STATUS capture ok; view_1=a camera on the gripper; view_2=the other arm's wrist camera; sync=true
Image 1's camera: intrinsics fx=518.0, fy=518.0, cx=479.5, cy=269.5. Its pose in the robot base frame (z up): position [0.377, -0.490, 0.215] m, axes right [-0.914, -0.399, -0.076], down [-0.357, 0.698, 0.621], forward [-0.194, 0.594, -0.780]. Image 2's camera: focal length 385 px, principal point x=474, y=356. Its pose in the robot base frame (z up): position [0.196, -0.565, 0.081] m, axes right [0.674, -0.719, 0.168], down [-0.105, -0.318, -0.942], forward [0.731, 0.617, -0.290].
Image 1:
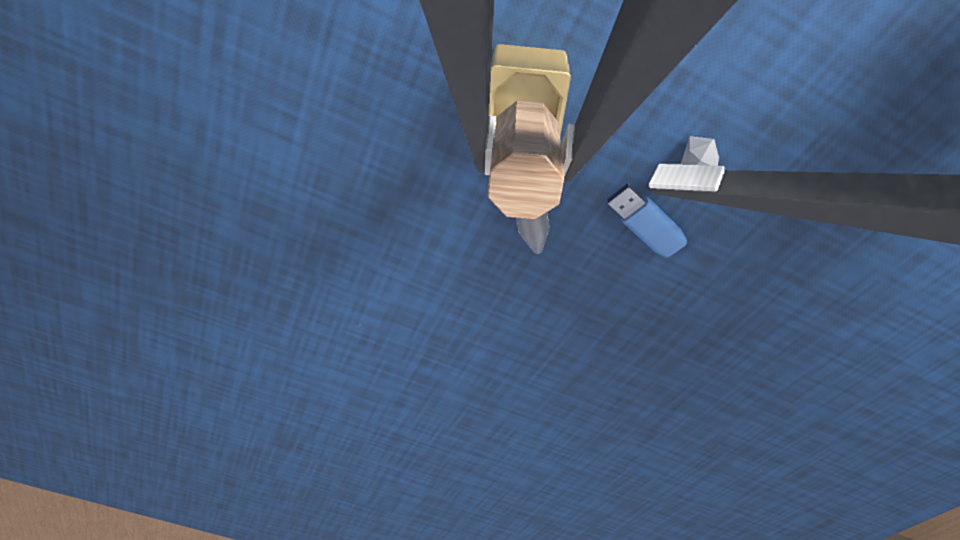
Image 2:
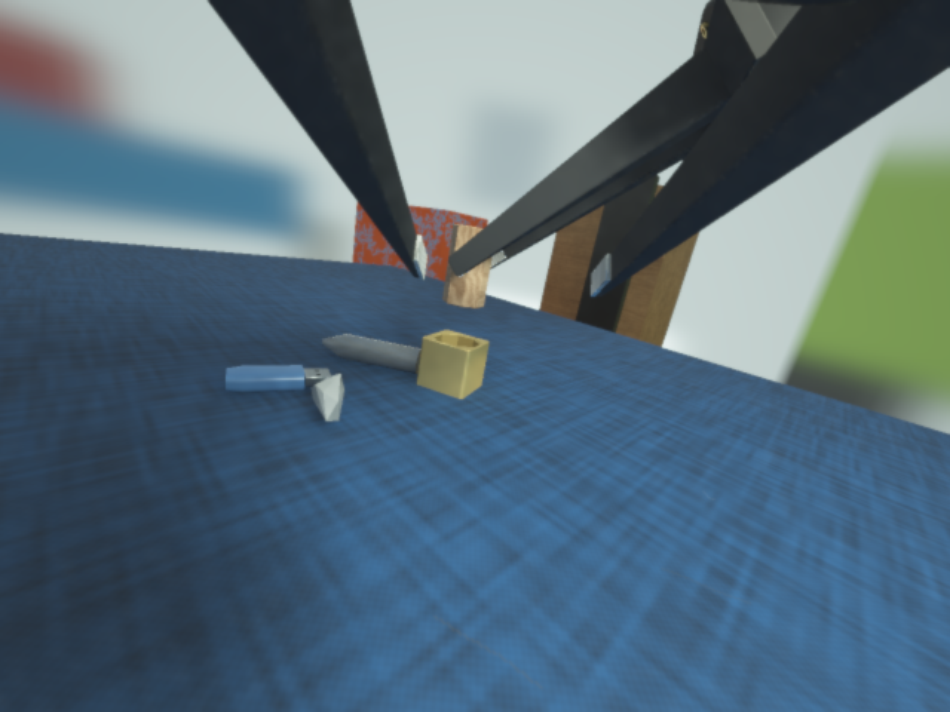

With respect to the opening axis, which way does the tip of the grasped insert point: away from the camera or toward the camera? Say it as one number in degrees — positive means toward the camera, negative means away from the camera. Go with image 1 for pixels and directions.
0
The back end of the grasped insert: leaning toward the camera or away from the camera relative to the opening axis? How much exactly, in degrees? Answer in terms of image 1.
0 degrees
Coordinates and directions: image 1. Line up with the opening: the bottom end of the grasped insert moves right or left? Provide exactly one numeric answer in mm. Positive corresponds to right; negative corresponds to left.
-0.2
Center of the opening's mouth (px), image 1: x=525, y=108
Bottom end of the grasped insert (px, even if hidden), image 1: x=526, y=130
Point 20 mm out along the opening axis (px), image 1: x=525, y=130
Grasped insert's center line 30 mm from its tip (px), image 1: x=525, y=172
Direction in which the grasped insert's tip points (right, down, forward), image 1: [0.08, -0.62, 0.78]
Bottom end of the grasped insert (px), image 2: x=462, y=303
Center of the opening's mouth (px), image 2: x=457, y=339
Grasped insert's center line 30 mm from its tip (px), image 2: x=472, y=246
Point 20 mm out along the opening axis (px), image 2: x=463, y=303
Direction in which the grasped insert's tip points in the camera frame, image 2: [-0.17, 0.94, 0.29]
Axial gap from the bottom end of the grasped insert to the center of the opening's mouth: 20.0 mm
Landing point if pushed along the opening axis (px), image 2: x=457, y=339
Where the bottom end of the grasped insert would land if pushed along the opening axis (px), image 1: x=526, y=108
